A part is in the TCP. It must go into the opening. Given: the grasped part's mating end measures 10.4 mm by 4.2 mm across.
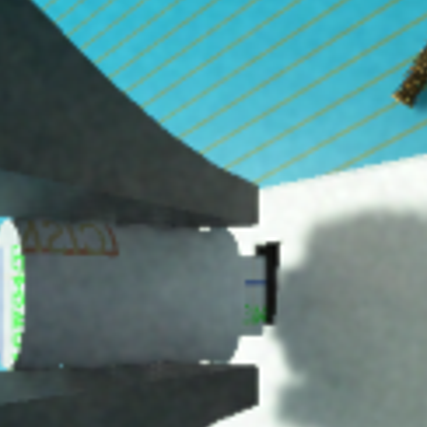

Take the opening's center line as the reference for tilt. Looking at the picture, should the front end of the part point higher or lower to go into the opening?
lower

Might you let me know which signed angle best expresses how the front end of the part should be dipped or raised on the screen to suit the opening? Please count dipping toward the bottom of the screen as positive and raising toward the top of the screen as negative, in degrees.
+8°

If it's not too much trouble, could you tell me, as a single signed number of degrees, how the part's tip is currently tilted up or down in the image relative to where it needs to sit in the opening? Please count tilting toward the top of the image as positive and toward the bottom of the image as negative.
+8°

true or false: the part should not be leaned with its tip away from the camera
true

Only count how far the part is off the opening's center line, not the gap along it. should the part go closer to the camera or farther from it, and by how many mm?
farther from the camera, 2 mm

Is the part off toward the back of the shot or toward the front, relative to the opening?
Toward the front

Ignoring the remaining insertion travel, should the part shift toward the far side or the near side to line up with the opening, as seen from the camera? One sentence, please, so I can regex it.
It should shift toward the far side.

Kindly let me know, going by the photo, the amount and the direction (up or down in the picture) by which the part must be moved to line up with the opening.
Up, 2 mm

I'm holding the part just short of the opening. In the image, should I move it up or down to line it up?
up

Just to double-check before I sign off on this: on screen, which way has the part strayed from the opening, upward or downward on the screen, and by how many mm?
Downward, 2 mm
